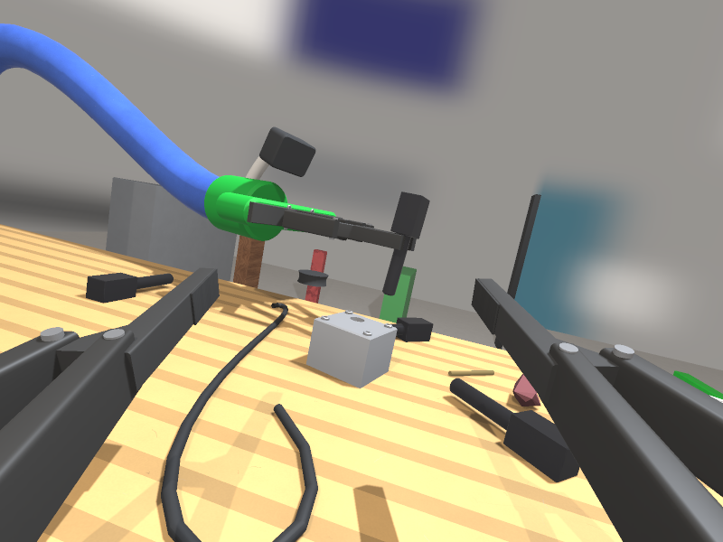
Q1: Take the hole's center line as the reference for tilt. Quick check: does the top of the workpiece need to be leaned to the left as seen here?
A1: Yes.

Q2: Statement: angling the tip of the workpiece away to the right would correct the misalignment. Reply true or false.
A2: true

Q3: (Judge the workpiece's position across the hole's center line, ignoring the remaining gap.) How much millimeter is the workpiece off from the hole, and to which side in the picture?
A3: 20.2 mm to the right

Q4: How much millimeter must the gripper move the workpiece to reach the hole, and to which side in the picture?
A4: 20.2 mm to the left

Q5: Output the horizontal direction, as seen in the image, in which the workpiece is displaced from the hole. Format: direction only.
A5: right

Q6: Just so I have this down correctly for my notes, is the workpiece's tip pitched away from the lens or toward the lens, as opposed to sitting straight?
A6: Toward

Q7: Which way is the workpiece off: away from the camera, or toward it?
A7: away

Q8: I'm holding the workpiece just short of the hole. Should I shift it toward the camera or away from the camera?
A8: I should shift it toward the camera.
